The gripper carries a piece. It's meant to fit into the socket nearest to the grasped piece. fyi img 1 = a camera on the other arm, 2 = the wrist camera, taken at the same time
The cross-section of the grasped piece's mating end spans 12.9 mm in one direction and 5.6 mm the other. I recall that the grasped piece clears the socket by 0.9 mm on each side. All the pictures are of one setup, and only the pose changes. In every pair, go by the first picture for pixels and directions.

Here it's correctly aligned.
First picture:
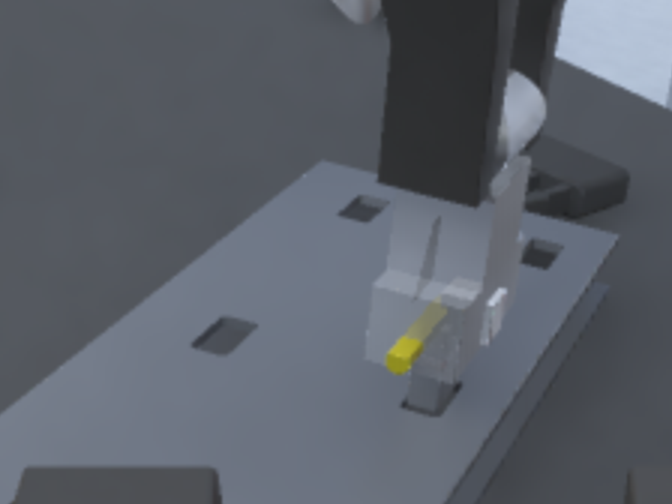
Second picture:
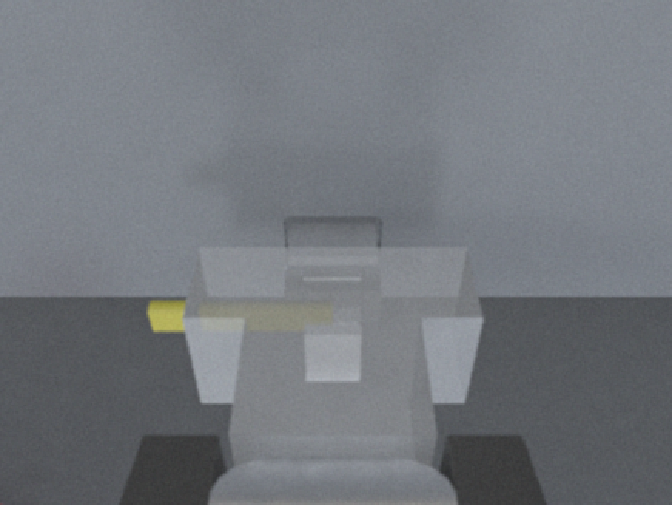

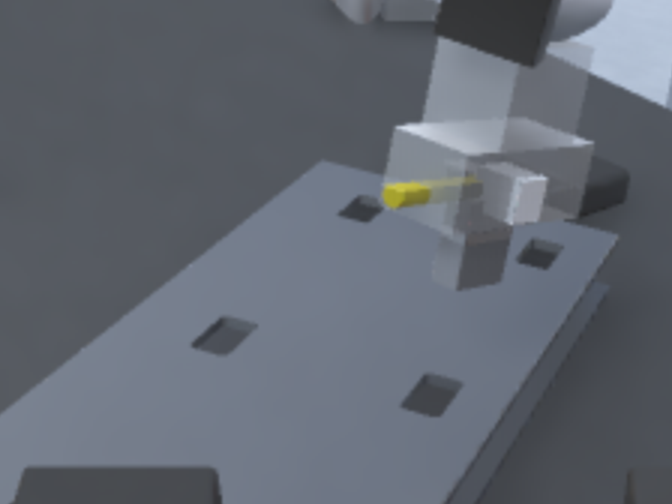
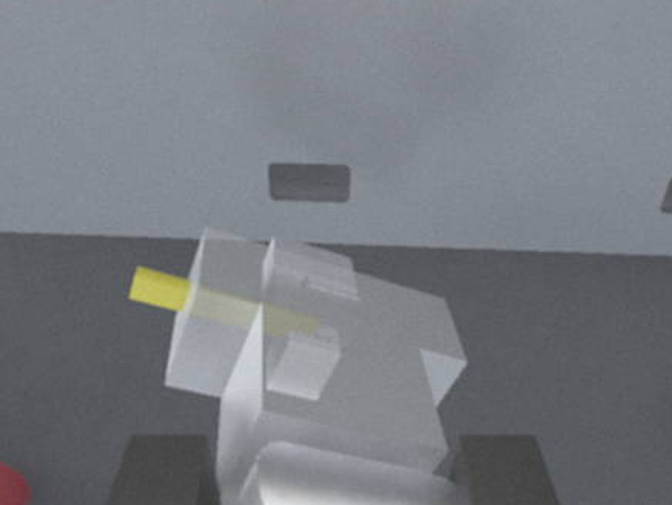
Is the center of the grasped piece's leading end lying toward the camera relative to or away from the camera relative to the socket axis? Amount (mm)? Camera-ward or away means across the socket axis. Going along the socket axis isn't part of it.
Away, 0.9 mm

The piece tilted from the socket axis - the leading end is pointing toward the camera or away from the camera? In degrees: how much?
Toward, 7.8°

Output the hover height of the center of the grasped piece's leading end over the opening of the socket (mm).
21.8 mm

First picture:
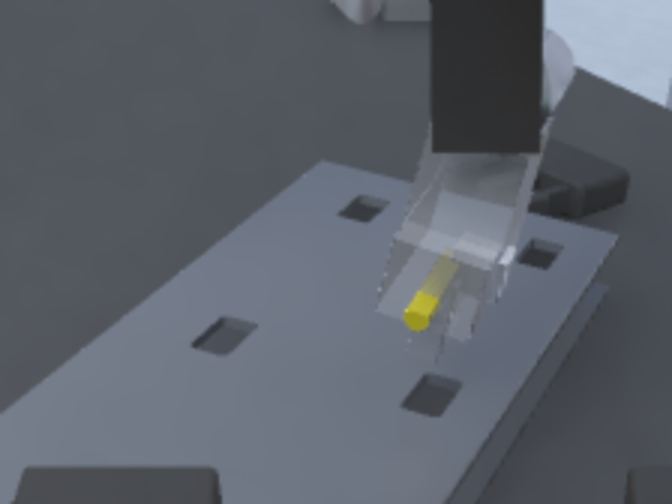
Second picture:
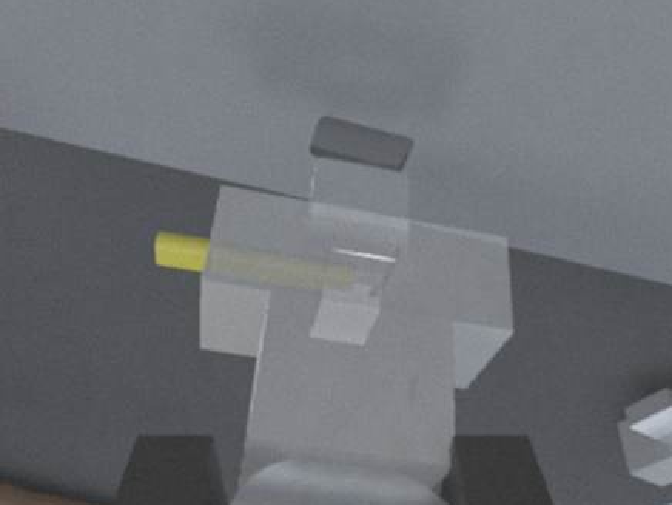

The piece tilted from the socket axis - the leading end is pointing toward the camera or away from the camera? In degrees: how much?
Away, 2.2°

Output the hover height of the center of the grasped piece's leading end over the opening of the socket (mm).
9.4 mm

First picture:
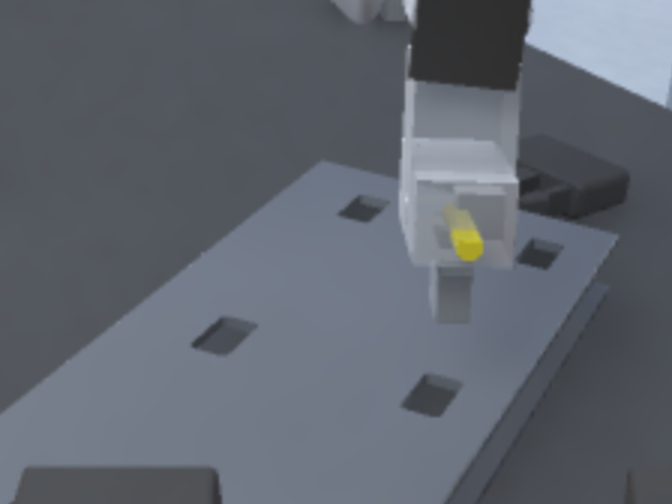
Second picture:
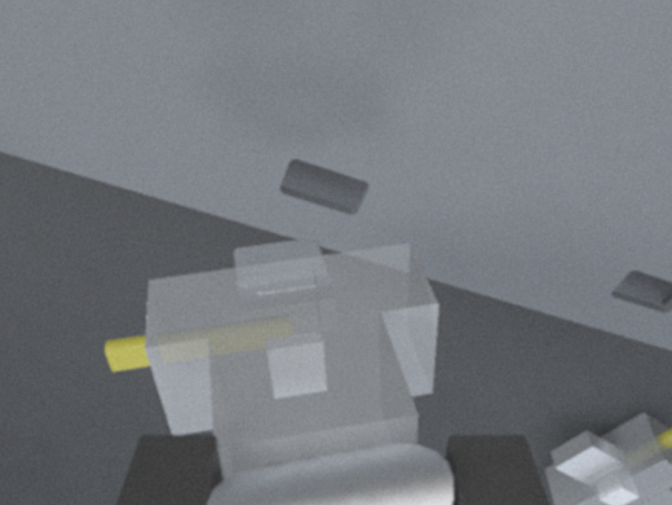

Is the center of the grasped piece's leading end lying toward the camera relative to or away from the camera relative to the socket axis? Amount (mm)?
Toward, 7.1 mm

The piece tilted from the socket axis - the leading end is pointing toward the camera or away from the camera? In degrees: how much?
Toward, 9.7°

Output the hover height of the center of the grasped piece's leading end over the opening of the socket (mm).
19.5 mm

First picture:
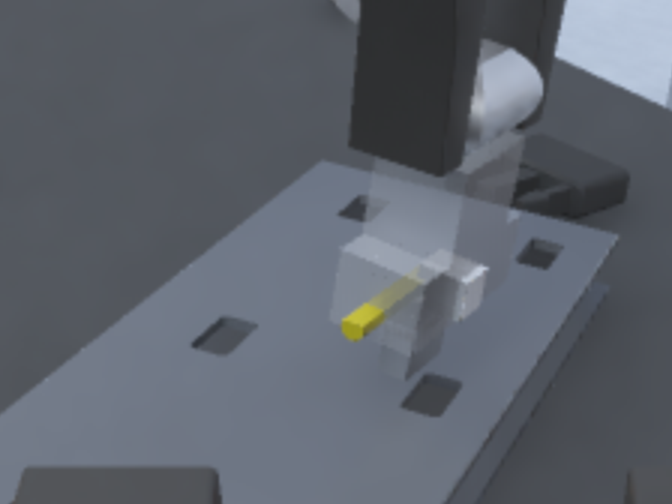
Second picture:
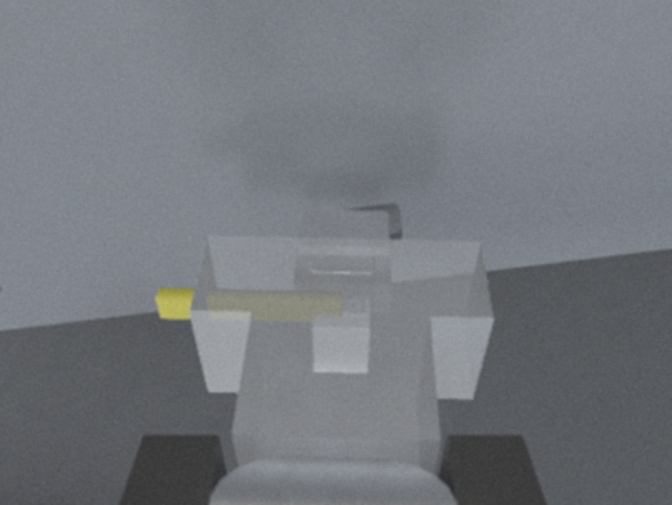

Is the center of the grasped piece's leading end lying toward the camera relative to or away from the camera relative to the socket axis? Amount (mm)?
Away, 0.3 mm

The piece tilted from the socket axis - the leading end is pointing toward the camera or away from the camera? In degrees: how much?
Away, 3.4°

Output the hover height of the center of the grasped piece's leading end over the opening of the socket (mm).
5.6 mm
